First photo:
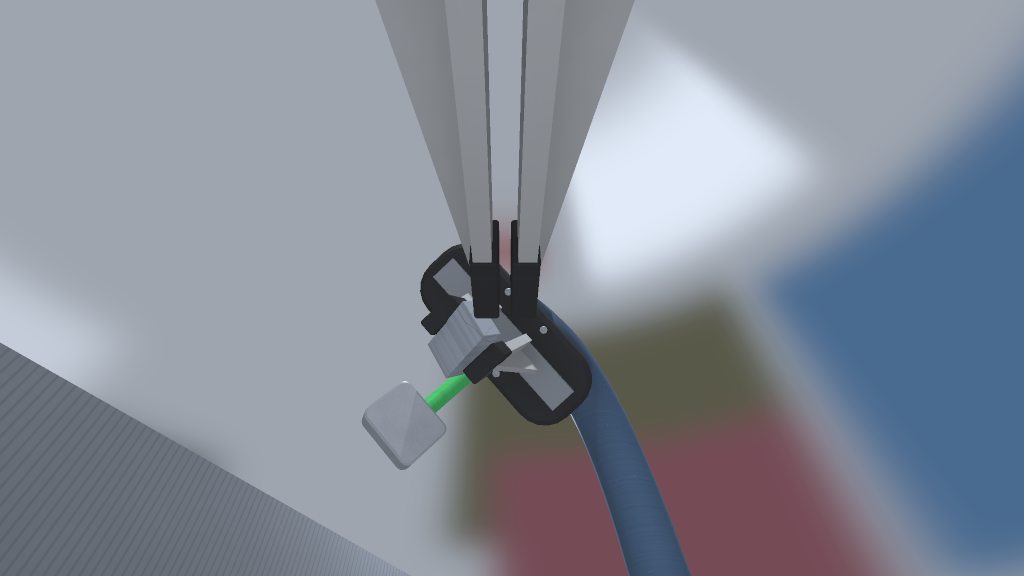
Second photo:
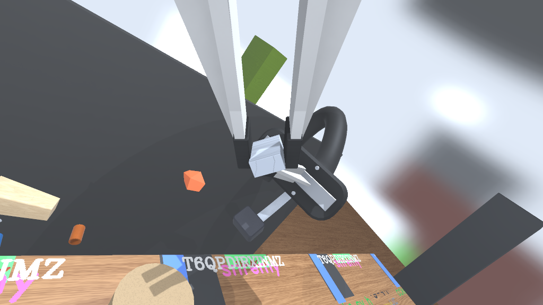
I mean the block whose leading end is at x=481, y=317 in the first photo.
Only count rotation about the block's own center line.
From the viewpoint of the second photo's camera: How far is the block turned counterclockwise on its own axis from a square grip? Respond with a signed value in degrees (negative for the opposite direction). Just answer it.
18.1

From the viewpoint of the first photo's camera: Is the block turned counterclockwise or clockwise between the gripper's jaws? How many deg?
18.1 deg clockwise

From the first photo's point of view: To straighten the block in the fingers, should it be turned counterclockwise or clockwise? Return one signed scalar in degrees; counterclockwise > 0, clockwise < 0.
18.1

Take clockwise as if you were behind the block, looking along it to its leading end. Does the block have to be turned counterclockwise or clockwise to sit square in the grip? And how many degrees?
18.1 deg clockwise
